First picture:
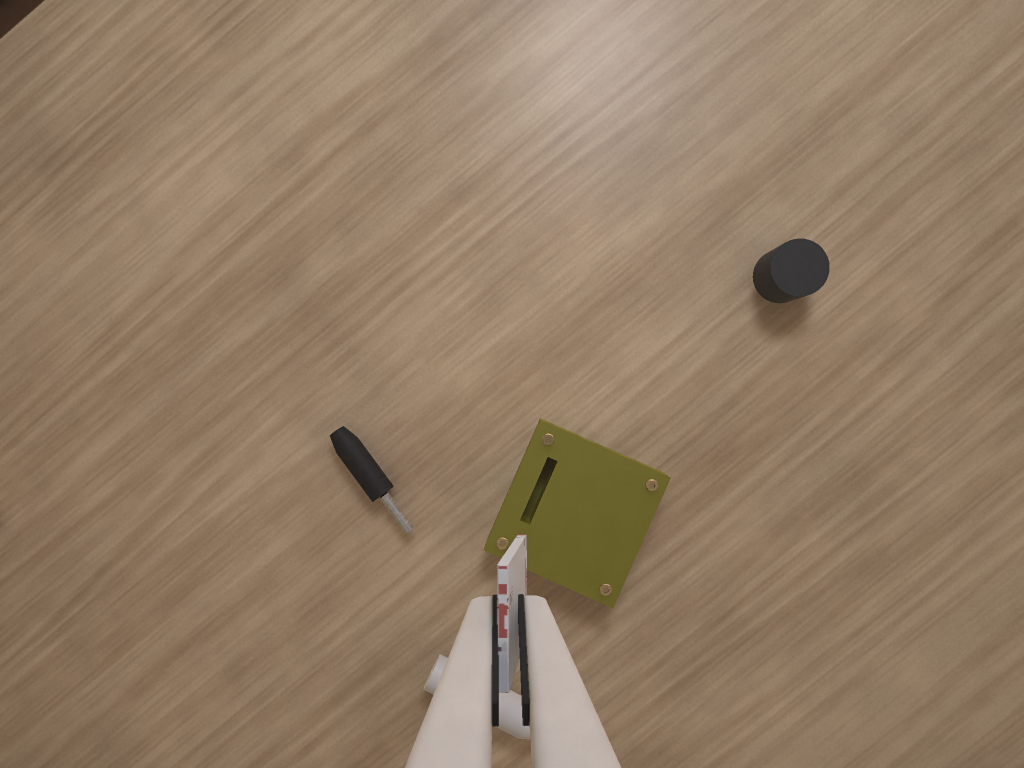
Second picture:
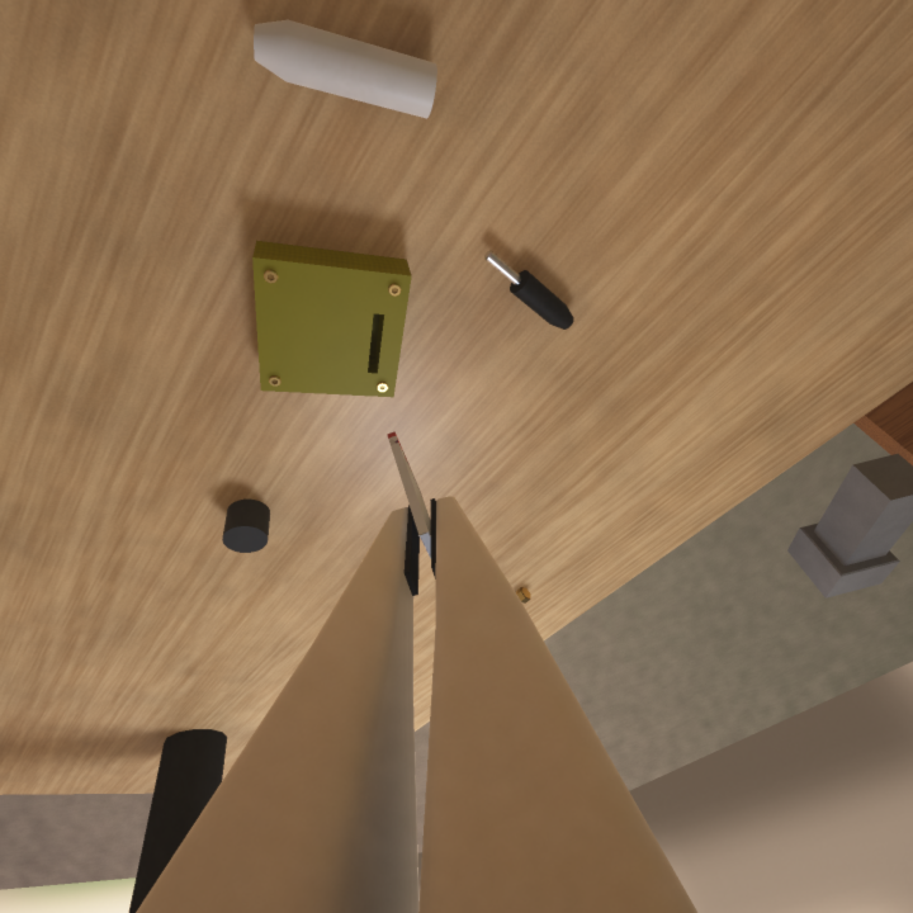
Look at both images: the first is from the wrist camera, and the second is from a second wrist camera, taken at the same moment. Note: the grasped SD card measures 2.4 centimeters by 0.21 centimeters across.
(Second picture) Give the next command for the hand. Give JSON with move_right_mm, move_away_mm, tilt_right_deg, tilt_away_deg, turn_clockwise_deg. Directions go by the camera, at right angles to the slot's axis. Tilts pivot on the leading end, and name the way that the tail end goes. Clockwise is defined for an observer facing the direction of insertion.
{"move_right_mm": -3.0, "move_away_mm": 10.2, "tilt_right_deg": -6, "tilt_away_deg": -2, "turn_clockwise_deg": 24}
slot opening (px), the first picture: (538, 490)
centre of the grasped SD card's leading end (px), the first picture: (522, 584)
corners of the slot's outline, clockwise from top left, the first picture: (547, 456), (557, 461), (529, 524), (519, 520)
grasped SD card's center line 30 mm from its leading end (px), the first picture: (504, 625)
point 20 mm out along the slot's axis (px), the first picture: (539, 500)
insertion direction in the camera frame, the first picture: [0.03, 0.01, 1.00]
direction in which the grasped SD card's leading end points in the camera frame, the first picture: [0.14, 0.06, 0.99]
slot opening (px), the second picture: (375, 344)
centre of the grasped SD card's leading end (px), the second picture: (404, 462)
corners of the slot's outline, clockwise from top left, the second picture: (373, 313), (384, 314), (377, 373), (367, 372)
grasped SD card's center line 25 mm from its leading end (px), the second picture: (429, 537)
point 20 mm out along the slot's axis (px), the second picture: (380, 374)
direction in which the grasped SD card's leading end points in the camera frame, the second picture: [-0.30, -0.68, 0.66]
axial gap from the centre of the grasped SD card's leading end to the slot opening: 77 mm
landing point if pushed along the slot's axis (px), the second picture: (379, 320)
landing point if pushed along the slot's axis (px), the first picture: (526, 516)
